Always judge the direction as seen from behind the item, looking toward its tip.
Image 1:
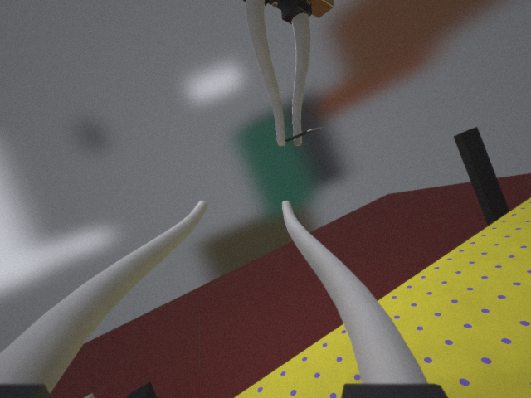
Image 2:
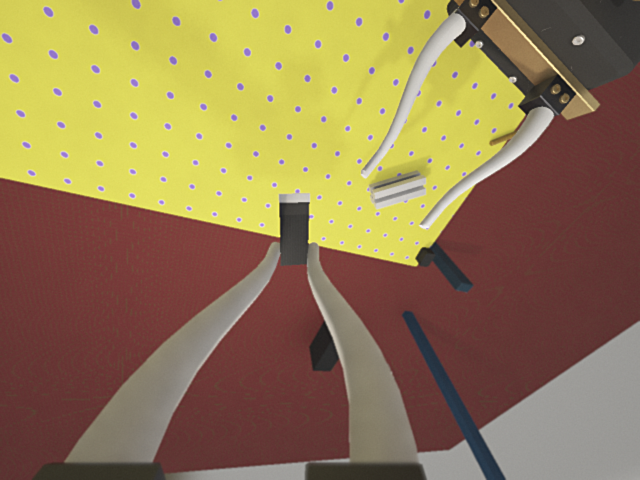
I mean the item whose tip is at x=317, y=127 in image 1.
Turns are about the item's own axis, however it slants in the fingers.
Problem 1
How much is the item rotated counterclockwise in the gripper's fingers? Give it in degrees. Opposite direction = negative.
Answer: -10
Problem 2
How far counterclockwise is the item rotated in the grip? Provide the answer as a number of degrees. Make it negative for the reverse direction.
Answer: -10
